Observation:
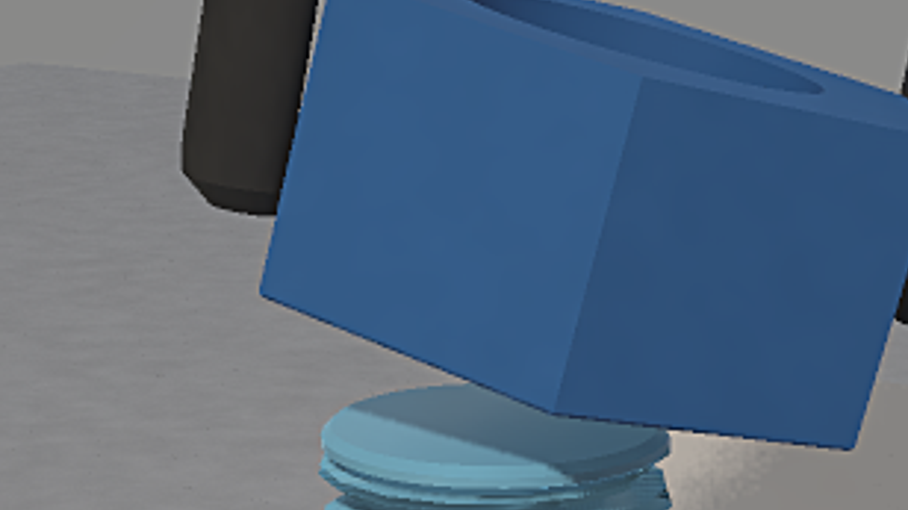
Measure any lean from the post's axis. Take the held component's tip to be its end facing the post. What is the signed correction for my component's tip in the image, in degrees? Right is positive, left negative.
14.2°

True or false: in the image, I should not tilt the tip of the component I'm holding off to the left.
True

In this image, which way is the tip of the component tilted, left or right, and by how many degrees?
Left, 14.2 degrees

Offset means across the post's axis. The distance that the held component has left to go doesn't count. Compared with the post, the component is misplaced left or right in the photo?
Right

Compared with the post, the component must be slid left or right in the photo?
Left

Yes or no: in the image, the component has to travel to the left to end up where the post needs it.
Yes

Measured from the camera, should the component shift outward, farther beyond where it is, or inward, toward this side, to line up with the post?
Inward

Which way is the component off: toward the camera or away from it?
Away from the camera, 2.3 mm.
